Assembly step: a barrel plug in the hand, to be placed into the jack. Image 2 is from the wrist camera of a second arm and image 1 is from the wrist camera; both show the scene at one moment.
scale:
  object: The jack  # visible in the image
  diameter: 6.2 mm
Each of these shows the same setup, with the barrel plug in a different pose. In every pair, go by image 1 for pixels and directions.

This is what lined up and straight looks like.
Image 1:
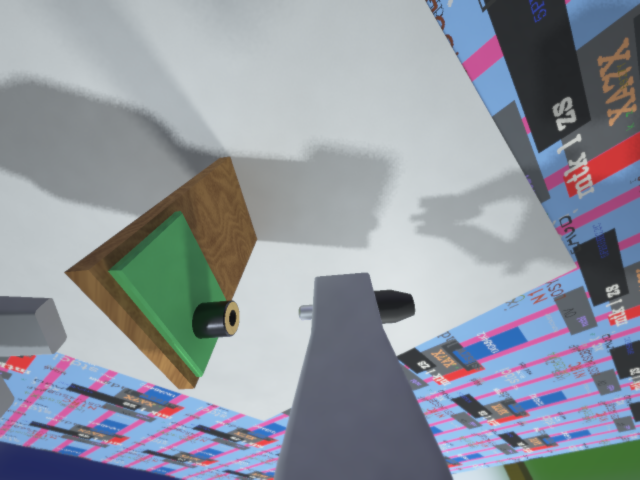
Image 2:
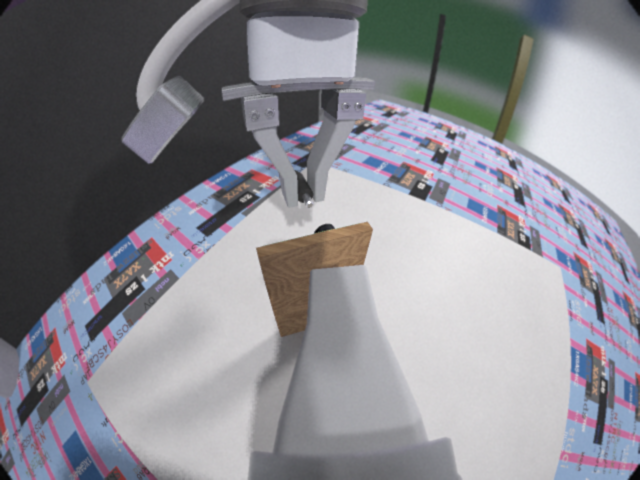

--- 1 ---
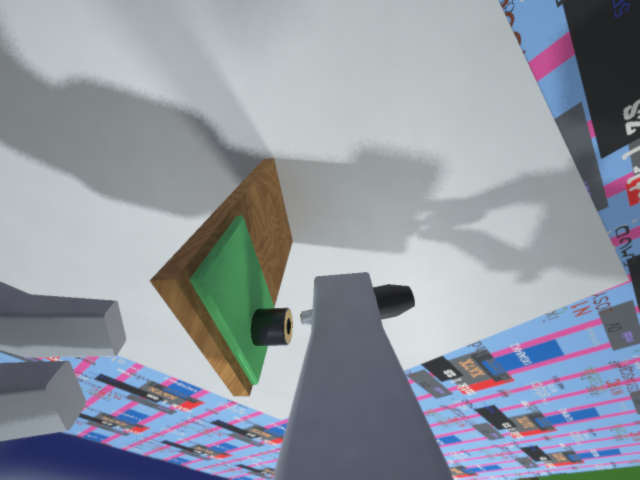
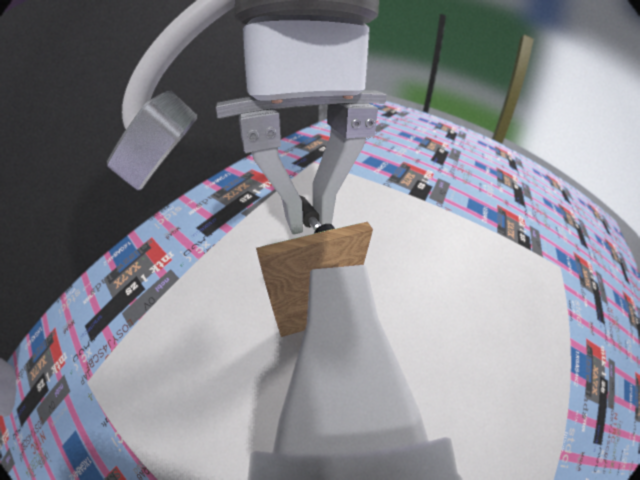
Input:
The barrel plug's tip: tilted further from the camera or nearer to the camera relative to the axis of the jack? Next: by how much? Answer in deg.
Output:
2.2° nearer
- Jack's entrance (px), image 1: (288, 326)
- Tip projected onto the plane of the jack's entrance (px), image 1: (288, 319)

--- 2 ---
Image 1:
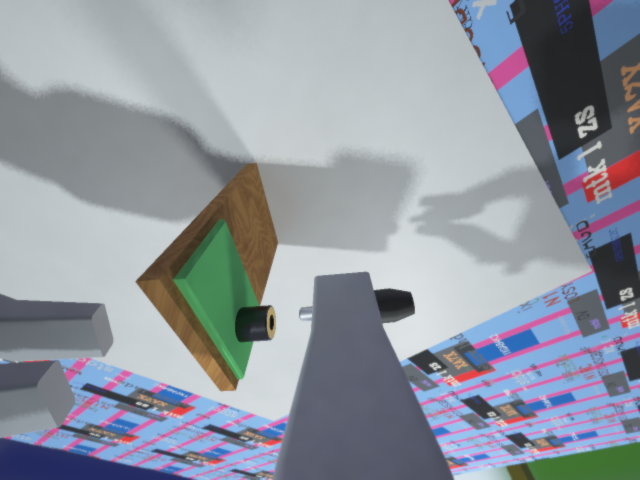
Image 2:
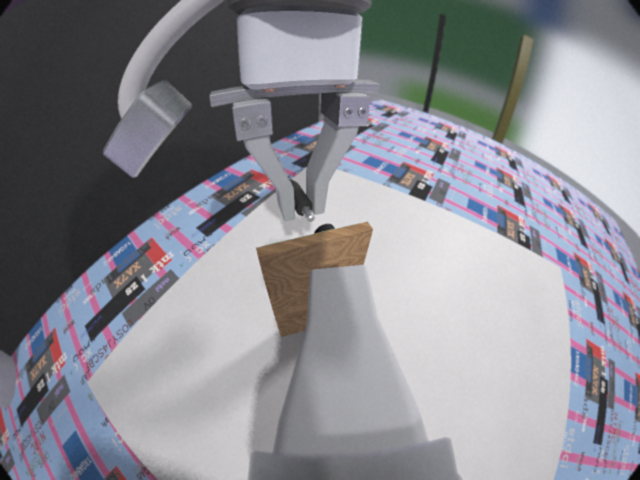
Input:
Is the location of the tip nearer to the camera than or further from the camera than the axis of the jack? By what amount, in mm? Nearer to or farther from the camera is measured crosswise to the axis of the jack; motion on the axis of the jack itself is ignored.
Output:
2.8 mm nearer
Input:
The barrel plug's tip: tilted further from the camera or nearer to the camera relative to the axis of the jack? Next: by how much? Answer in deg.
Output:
6.3° further
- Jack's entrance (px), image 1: (271, 322)
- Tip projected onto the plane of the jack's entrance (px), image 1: (269, 316)
